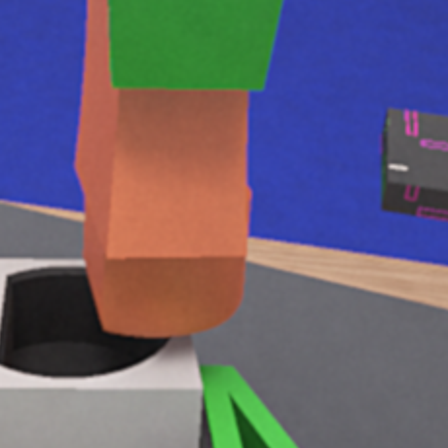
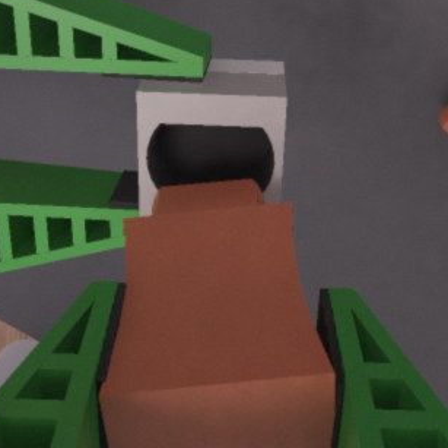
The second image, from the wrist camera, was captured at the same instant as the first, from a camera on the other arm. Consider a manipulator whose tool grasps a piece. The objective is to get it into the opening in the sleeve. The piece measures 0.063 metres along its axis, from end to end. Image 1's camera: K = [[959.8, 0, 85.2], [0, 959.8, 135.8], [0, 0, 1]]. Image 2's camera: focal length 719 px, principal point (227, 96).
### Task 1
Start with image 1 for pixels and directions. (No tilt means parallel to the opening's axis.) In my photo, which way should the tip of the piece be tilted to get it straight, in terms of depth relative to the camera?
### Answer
Away from the camera

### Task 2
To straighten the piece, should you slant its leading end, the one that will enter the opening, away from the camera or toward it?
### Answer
away

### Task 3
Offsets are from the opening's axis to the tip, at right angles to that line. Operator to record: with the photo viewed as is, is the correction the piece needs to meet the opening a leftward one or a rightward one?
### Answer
Leftward

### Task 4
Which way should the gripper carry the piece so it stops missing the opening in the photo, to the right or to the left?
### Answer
It should carry it to the left.

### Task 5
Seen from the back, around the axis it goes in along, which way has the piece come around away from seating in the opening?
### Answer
Counterclockwise

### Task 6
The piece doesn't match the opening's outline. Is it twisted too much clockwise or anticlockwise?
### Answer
anticlockwise
